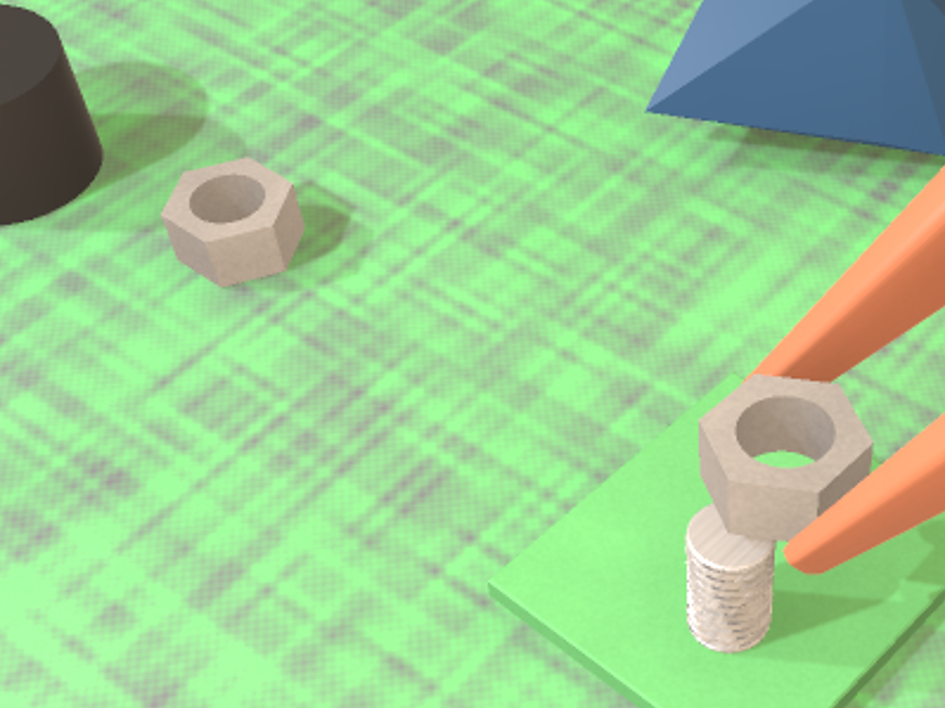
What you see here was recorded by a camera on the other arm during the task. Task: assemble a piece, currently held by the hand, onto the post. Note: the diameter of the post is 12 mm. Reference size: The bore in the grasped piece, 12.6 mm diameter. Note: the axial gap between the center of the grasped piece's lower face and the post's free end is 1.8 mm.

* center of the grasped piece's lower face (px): (782, 486)
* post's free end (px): (731, 533)
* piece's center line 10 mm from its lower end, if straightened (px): (786, 435)
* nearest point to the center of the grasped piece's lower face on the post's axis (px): (731, 524)
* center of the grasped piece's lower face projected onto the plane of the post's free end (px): (782, 494)
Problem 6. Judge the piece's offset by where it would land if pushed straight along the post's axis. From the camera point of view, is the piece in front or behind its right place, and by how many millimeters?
Behind, 6.8 mm
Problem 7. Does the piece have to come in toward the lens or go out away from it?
in
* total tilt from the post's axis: 3 degrees
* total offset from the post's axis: 9.4 mm
